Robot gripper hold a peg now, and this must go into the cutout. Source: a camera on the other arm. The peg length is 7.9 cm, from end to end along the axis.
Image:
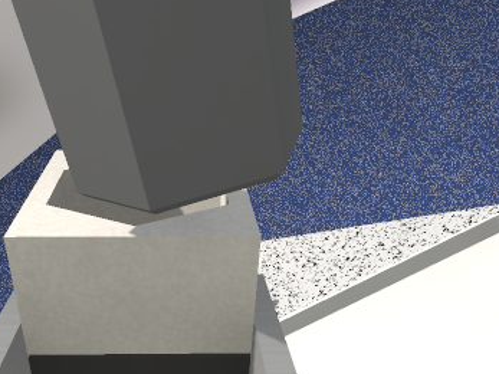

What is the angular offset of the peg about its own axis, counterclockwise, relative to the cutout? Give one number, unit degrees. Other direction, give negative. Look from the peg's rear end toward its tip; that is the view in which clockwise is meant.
-19
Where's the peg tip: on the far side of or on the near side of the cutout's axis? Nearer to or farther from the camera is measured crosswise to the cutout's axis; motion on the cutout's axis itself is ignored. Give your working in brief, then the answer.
Tip at [193, 166], cutout at [140, 185]
Gap along the axis ≈ 7.1 mm
Pushed straight in, it lands at [192, 220]
Its miss has a component of 35.0 px to the near side
Scale that way ≈ 2.66 px/mm
Offset = 35.0 / 2.66 = 13.2 mm
Answer: Near side
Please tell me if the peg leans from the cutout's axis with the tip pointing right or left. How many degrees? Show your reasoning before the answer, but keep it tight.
Tip at [193, 166]
10 mm back along its center line: [174, 81]
If it were straight, that would be at [193, 79]
The difference has a component of 18.9 px left
At about 8.77 px/mm, that's 18.9 / 8.77 = 2.2 mm
Its rear end leans asin(2.2 / 10) = 13° that way, so its tip points right
Answer: 13° right
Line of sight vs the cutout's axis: 70°
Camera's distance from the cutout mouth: 8.5 cm
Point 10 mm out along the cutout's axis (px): [137, 116]
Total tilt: 12°
